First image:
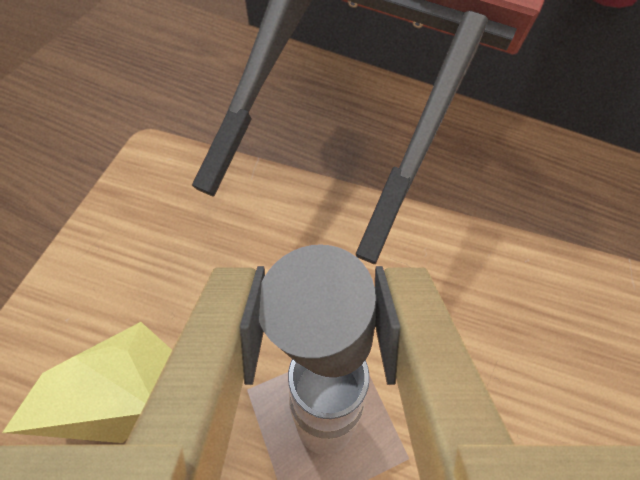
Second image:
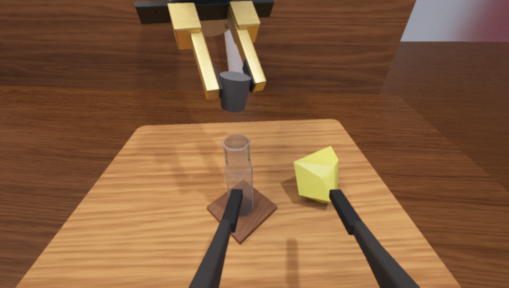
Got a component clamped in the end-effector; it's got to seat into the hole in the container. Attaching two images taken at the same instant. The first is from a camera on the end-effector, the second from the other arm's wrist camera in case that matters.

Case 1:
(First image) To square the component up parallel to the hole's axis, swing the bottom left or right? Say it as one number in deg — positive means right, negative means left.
-10
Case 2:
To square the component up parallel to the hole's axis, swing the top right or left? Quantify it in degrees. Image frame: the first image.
right, 10 degrees
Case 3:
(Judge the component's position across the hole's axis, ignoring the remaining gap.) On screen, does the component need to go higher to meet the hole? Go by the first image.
No
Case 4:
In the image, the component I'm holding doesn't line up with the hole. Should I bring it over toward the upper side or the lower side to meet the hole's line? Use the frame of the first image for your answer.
lower
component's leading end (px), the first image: (333, 336)
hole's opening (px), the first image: (328, 375)
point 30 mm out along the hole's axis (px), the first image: (330, 349)
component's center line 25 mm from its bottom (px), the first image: (316, 301)
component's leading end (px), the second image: (232, 107)
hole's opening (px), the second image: (236, 141)
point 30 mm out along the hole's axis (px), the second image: (233, 115)
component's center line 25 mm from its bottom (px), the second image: (235, 78)
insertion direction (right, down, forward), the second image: [0.01, 0.79, 0.61]
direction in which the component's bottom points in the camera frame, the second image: [-0.14, 0.82, 0.55]
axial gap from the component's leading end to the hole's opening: 39 mm
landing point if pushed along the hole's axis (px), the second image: (236, 142)
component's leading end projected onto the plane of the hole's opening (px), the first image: (330, 372)
